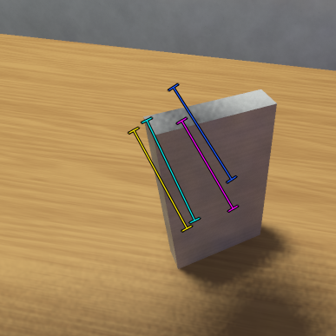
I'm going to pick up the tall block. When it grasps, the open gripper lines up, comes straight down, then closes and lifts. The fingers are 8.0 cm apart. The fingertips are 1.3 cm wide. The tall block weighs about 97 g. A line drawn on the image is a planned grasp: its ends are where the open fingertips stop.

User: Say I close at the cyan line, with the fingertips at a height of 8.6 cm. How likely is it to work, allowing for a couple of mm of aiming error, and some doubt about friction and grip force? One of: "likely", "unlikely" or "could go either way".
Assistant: likely
